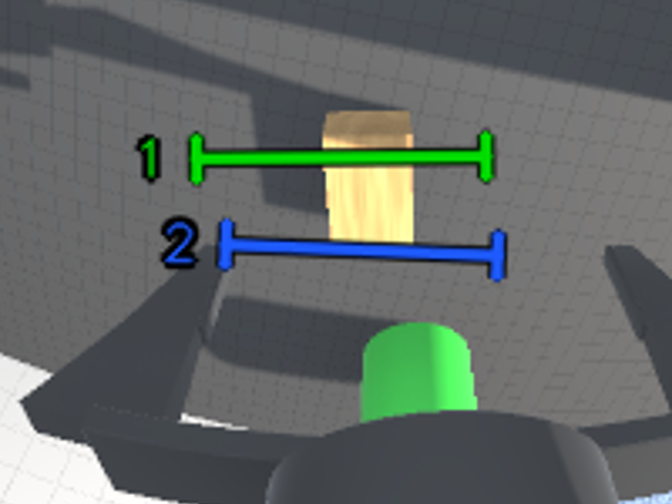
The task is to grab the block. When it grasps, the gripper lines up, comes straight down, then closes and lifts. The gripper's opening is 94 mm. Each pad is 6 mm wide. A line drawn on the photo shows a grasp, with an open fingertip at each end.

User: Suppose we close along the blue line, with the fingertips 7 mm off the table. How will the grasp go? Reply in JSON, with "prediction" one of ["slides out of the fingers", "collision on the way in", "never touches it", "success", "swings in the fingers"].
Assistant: {"prediction": "never touches it"}
